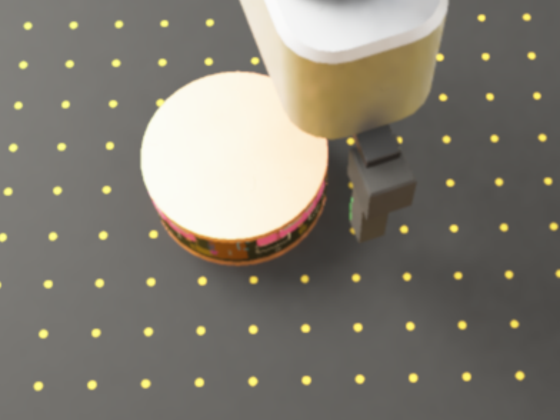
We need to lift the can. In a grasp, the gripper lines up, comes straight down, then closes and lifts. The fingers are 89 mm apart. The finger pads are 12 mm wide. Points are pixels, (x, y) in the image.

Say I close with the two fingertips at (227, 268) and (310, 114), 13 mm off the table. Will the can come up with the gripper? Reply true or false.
true
